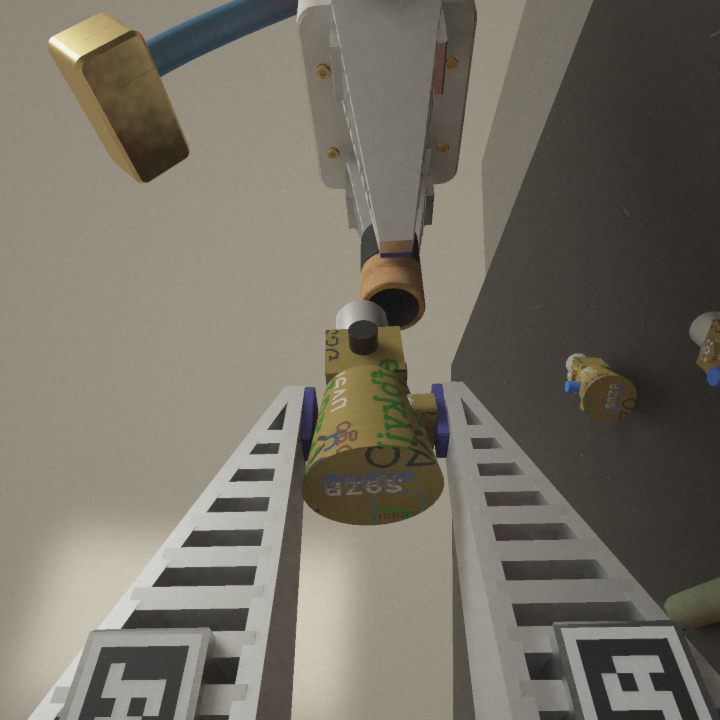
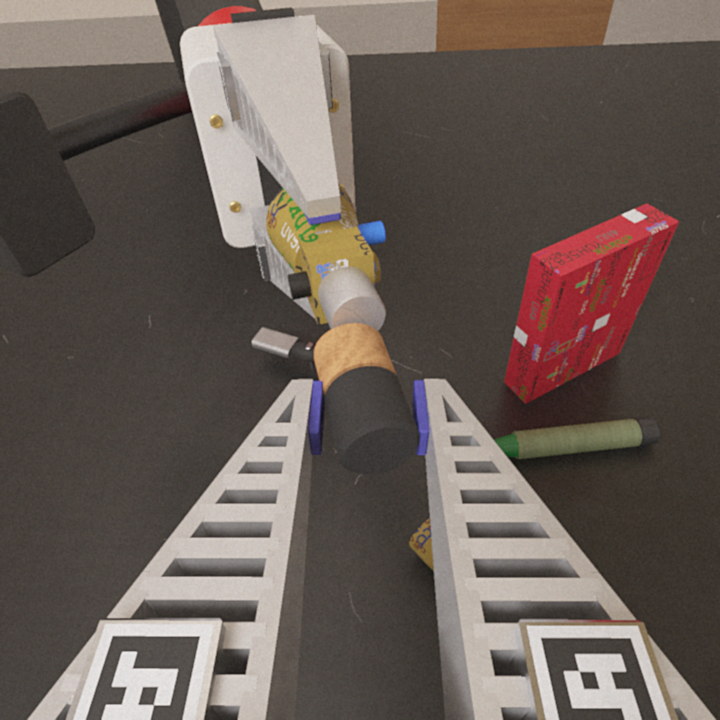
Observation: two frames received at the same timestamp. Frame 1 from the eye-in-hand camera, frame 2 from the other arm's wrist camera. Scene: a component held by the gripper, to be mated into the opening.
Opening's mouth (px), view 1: [392, 309]
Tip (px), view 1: [361, 319]
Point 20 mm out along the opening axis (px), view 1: [395, 361]
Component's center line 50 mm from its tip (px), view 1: [371, 468]
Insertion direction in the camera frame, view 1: [0.01, -0.73, 0.68]
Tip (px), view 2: [358, 319]
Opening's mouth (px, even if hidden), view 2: [348, 349]
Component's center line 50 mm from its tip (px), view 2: [314, 228]
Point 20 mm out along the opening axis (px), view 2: [333, 302]
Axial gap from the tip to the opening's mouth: 1 mm
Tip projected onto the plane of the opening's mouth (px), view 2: [359, 321]
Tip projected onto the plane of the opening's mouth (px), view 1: [361, 318]
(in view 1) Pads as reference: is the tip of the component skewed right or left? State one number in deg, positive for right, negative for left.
-2
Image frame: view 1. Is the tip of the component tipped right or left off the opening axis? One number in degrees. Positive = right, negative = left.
-3
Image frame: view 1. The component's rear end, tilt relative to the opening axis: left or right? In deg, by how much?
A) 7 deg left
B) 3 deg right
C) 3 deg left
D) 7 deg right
B
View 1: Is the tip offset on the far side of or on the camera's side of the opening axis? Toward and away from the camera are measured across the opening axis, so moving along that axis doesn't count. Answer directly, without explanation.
Far side
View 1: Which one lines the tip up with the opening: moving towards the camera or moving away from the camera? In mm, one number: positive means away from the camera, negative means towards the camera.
-3
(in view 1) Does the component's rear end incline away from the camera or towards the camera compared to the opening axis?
Towards
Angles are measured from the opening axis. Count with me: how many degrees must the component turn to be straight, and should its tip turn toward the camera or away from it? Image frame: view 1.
3 degrees, toward the camera.
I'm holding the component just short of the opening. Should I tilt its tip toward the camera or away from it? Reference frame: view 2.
Away from the camera.
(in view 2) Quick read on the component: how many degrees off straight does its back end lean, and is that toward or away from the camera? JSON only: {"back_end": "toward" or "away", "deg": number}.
{"back_end": "away", "deg": 2}
